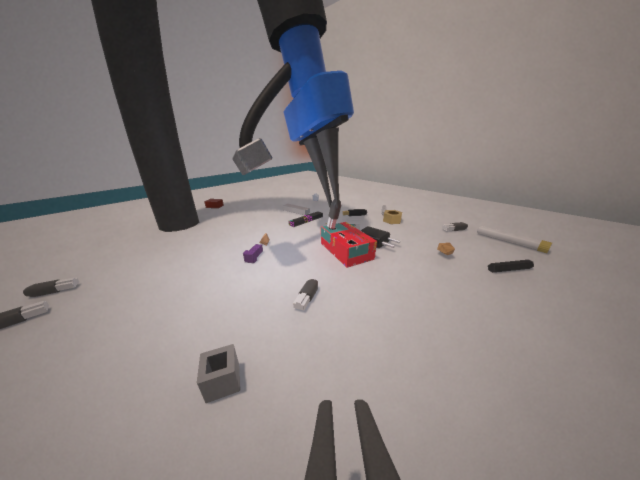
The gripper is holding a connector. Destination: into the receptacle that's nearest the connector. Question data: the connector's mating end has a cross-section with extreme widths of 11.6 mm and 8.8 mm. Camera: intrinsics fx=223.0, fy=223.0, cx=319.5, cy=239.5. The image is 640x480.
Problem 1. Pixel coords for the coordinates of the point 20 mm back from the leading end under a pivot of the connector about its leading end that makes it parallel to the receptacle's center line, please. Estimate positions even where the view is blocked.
(331, 213)
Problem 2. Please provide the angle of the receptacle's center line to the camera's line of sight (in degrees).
67
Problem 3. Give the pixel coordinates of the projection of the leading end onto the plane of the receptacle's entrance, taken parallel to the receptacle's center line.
(330, 228)
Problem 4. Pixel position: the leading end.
(330, 226)
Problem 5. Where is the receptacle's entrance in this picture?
(332, 227)
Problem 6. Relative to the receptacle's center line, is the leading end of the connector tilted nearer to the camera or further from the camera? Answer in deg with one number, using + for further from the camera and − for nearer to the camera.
2
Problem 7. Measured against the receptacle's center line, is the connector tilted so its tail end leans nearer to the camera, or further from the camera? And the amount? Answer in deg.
2° nearer
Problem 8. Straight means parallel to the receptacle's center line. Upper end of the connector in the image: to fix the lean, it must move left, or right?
left
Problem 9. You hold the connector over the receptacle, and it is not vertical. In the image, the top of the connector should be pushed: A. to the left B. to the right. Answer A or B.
A
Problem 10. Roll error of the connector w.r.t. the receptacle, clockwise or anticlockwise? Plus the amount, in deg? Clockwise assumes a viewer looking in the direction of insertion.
Hard to tell from this view: probably between 18° clockwise and 42° anticlockwise. A closer look or another angle would help.
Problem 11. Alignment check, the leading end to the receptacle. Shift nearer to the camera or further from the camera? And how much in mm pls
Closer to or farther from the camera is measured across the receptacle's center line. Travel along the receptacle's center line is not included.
Hard to tell from this view: somewhere between 2.0 mm nearer and 14.0 mm further. I'd look again from closer, or from another side.
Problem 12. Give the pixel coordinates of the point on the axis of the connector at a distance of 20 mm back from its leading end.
(333, 214)
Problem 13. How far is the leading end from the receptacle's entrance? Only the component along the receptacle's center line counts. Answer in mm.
2.5 mm
